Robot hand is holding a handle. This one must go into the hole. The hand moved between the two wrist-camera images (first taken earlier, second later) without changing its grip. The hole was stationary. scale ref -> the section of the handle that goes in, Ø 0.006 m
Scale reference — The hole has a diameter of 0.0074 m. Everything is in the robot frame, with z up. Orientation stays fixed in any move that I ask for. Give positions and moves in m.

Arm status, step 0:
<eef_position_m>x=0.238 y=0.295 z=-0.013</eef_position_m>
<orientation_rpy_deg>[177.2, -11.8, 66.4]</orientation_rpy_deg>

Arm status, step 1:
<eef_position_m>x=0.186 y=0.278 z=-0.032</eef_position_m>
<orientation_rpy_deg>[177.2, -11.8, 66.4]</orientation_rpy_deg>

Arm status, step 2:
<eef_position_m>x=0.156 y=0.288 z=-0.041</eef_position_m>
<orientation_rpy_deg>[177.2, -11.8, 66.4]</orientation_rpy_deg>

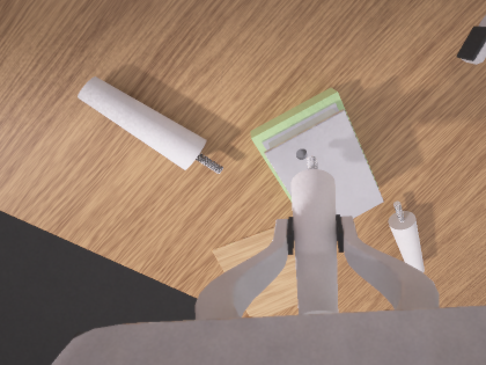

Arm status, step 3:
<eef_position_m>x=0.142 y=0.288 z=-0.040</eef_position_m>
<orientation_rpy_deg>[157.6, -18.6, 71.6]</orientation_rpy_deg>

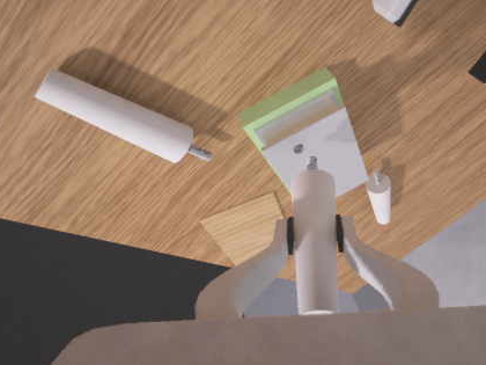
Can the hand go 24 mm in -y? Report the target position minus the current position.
x=0.000 y=-0.024 z=0.000

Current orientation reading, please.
[157.6, -18.6, 71.6]

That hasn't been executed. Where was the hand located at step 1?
x=0.186 y=0.278 z=-0.032

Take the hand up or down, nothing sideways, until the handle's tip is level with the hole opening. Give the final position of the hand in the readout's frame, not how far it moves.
x=0.142 y=0.288 z=-0.053
